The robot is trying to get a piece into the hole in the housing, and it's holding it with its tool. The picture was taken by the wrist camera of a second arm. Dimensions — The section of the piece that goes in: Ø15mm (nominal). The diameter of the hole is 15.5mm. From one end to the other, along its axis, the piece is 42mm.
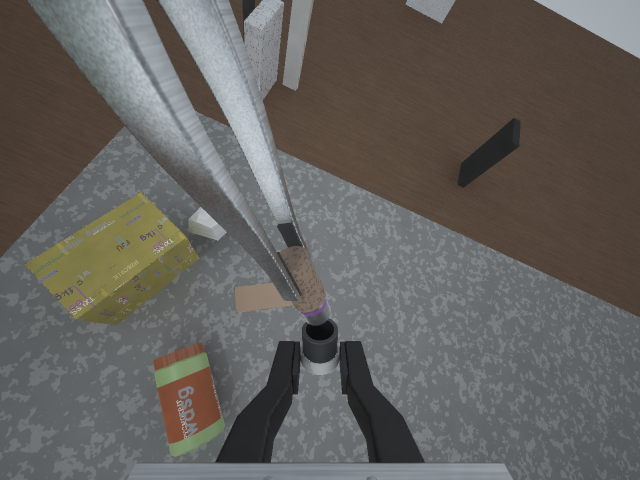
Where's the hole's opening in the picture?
x=320, y=329

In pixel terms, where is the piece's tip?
x=318, y=314

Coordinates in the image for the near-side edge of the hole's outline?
x=320, y=340

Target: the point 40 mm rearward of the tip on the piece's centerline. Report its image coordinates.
x=290, y=262

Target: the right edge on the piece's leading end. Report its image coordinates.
x=330, y=311

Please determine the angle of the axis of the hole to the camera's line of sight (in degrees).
43 deg

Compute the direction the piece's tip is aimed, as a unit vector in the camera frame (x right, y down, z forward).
[0.31, 0.75, 0.59]

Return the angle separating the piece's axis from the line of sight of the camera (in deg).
40 deg

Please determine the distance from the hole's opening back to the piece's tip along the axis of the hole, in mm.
8.3 mm

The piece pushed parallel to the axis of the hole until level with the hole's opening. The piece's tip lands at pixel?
x=318, y=325

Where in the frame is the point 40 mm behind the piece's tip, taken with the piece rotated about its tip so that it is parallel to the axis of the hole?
x=317, y=250

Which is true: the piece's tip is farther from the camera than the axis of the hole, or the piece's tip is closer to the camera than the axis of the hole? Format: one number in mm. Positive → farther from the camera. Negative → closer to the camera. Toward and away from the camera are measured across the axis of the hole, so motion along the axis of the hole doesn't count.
2.9

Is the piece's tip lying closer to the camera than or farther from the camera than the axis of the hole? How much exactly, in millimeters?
Farther, 2.9 mm

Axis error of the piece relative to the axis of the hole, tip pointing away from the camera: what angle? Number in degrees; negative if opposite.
9

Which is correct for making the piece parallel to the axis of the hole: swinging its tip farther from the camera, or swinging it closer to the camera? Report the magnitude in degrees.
Closer, 9 deg

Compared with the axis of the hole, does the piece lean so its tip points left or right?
Right

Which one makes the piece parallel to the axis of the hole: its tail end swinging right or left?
Right

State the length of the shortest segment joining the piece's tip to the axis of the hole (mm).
3.0 mm
